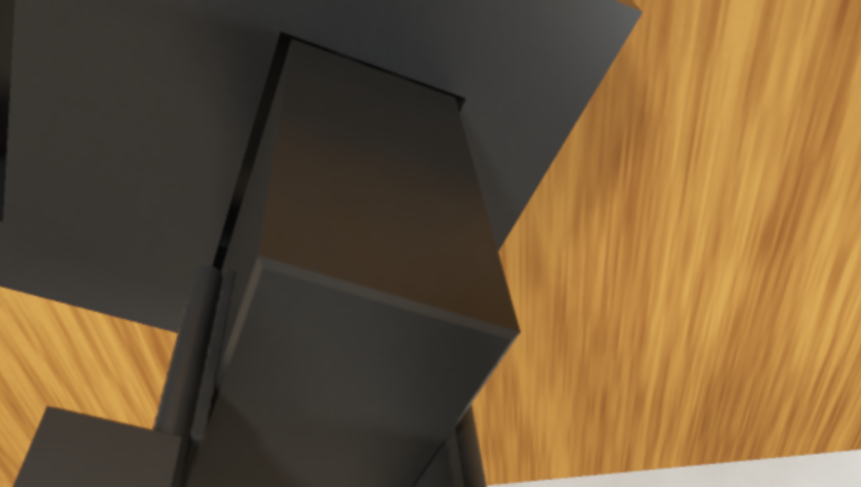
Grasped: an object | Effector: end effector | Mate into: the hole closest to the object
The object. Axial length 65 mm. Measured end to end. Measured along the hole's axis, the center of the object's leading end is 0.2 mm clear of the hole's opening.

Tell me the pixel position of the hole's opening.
(317, 217)

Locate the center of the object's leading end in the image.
(319, 210)

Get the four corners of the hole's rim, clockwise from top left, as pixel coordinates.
(280, 31), (466, 98), (343, 351), (198, 312)

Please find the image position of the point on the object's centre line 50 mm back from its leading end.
(311, 387)

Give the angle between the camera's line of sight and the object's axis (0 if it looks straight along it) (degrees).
31 degrees

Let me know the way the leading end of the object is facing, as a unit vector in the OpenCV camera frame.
[0.01, -0.66, 0.75]

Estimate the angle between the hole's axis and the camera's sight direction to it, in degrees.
31 degrees

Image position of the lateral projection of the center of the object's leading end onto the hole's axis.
(317, 218)

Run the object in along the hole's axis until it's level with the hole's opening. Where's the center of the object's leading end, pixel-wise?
(319, 209)

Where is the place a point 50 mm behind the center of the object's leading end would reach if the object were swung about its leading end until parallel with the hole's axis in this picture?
(311, 387)

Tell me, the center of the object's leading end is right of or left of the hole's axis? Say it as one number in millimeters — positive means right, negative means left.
0.5

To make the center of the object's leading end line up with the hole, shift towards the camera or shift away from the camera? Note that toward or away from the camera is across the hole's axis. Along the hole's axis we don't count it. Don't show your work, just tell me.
away

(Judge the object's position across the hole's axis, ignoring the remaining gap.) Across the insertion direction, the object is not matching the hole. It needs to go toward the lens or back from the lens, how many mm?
Back from the lens, 1.8 mm.
